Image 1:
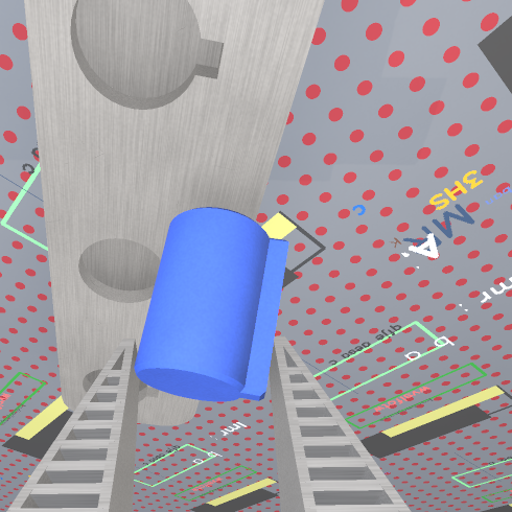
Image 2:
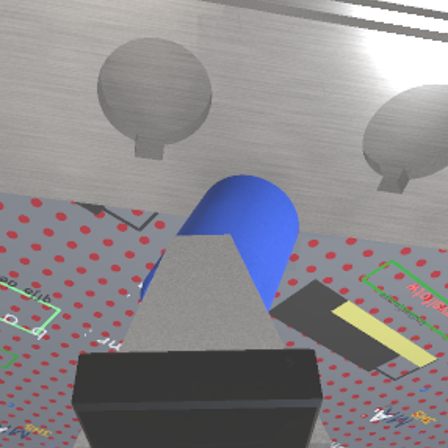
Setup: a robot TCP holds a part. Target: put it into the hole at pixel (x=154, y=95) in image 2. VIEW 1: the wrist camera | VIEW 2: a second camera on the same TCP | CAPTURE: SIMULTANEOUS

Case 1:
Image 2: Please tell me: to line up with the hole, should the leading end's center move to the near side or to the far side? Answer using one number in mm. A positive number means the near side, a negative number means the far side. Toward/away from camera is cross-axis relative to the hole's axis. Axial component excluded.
31.9
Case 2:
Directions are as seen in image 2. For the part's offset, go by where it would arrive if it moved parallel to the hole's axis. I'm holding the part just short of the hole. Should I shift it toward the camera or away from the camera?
I should shift it toward the camera.
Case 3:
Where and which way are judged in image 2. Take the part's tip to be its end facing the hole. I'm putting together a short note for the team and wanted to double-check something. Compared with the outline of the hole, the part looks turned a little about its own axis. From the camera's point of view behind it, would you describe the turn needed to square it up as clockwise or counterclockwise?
Clockwise
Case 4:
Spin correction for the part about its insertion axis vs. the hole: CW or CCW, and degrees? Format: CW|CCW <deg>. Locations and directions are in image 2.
CW 10
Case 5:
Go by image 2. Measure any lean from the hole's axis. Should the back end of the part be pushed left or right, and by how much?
Right, 19°
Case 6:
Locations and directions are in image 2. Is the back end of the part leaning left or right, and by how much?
Left, 19°
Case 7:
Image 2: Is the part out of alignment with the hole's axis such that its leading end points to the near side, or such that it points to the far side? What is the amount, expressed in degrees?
far side, 9°
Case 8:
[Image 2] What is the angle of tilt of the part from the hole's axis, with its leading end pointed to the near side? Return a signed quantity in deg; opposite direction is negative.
-9
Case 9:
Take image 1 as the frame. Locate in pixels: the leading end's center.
(220, 236)
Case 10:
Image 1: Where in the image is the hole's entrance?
(122, 272)
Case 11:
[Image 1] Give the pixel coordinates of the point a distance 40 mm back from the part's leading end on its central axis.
(192, 369)
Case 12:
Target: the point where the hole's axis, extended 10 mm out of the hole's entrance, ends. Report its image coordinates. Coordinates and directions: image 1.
(118, 294)
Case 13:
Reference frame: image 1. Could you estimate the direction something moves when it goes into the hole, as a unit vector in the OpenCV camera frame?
[0.04, -0.78, 0.62]
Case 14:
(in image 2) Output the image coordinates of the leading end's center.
(249, 220)
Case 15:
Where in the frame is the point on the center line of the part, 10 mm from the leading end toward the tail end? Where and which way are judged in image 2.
(239, 238)
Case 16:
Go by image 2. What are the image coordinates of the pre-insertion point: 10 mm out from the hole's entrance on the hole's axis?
(151, 115)
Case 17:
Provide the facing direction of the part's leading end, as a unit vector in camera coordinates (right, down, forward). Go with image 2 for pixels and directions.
[0.34, -0.58, 0.74]
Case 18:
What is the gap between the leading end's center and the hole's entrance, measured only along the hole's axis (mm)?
11.0 mm
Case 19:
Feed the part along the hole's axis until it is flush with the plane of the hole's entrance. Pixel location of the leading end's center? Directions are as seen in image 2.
(247, 196)
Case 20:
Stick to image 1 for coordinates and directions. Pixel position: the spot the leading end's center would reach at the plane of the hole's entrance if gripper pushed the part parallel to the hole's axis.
(220, 212)
